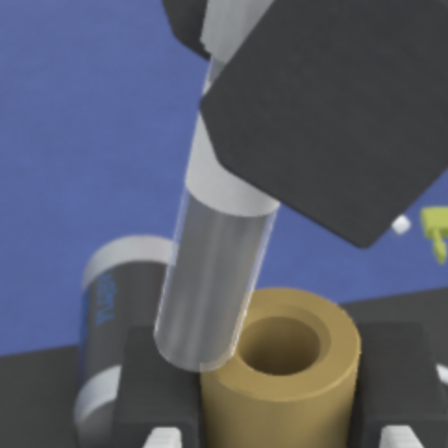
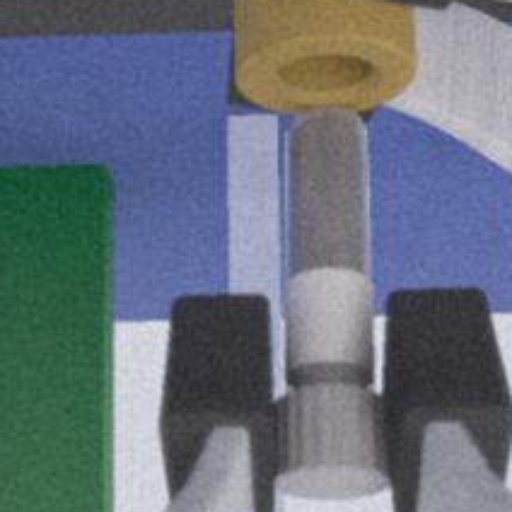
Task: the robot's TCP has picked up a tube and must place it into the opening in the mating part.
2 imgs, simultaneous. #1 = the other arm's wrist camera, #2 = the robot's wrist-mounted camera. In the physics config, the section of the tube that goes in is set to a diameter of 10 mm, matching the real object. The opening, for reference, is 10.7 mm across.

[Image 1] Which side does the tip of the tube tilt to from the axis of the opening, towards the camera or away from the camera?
towards

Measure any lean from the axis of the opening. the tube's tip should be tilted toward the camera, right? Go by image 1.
no

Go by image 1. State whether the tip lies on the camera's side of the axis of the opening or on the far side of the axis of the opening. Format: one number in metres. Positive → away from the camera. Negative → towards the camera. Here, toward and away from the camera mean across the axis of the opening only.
-0.0024

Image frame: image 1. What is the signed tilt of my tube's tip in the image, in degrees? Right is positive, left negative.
-14°

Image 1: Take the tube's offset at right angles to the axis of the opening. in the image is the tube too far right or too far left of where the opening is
too far left

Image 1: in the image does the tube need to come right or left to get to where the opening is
right
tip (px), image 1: (193, 346)
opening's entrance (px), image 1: (279, 338)
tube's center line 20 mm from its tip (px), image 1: (228, 206)
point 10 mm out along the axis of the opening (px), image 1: (281, 276)
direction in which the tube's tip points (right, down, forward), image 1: [-0.21, 0.70, 0.68]
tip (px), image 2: (325, 129)
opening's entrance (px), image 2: (325, 80)
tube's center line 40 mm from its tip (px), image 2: (330, 437)
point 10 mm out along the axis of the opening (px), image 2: (328, 166)
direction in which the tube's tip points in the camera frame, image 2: [0.01, -0.92, 0.38]
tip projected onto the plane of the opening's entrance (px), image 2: (325, 119)
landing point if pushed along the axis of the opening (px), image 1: (193, 353)
